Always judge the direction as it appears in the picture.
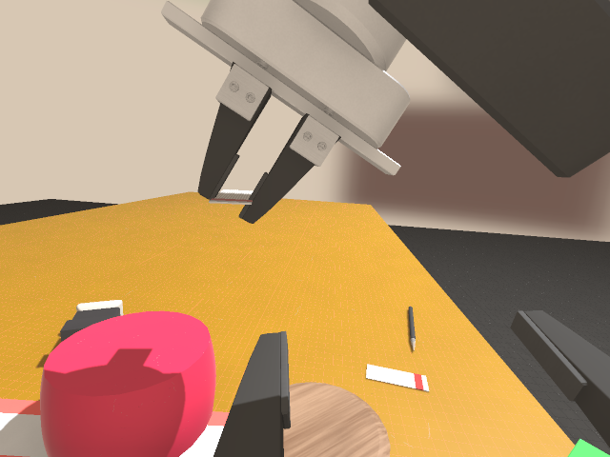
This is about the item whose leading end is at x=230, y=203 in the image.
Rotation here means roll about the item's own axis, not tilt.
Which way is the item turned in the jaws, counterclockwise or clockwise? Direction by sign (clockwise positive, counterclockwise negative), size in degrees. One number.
-29
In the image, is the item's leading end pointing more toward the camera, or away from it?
Toward
